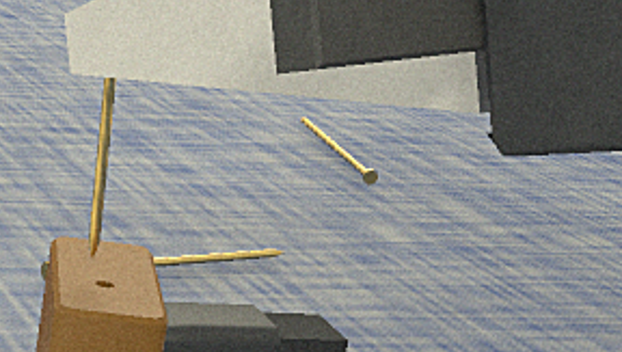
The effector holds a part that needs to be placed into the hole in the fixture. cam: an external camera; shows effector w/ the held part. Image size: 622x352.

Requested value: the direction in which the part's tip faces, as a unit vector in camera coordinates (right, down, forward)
[-0.07, 0.94, 0.34]
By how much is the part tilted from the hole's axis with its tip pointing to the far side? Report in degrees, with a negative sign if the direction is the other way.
1.3
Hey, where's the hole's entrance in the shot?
(104, 284)
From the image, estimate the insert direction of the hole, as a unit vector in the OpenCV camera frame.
[-0.11, 0.94, 0.32]
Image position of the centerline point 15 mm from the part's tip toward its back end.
(100, 175)
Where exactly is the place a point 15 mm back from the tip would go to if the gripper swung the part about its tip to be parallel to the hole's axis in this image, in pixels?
(104, 175)
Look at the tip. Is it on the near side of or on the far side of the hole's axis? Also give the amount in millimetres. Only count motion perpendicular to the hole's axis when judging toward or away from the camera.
2.3 mm to the far side
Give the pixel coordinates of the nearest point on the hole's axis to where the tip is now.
(108, 264)
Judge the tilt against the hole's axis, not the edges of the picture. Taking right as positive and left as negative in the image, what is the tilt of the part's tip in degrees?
2.6°
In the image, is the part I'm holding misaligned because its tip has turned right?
Yes
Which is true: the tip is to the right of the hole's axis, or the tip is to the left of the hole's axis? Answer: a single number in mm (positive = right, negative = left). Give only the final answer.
-2.8
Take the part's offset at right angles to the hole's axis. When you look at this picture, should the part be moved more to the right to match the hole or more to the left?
right
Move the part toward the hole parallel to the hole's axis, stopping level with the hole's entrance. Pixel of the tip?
(89, 277)
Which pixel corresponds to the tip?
(92, 257)
